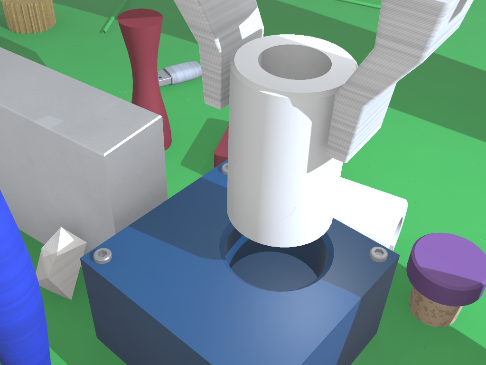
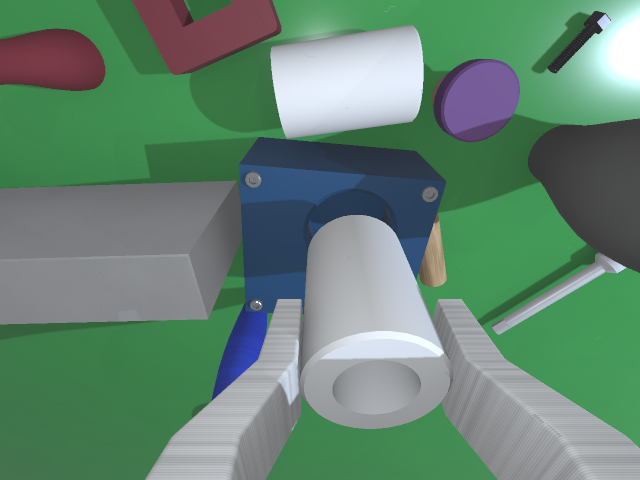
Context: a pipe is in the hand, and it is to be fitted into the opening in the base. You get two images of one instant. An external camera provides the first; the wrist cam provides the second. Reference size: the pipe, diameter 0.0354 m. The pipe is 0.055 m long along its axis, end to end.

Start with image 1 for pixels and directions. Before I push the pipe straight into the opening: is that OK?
Yes. It's lined up and straight, so guide it straight in.
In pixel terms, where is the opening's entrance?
(276, 246)
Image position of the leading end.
(279, 208)
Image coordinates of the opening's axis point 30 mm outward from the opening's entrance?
(282, 181)
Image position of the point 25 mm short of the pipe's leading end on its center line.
(285, 148)
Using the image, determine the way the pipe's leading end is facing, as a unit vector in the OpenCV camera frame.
[-0.03, 0.77, 0.64]
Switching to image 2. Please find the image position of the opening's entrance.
(350, 232)
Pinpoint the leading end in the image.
(353, 256)
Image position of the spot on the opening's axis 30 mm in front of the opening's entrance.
(357, 275)
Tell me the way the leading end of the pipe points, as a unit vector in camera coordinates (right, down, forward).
[0.00, -0.51, 0.86]
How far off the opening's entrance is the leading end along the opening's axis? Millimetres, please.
18.1 mm
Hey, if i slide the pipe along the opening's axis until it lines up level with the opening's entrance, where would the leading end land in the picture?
(350, 233)
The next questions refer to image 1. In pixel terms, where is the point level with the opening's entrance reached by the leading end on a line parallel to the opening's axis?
(276, 246)
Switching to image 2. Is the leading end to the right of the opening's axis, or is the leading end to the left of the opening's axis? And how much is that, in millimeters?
0.1 mm left
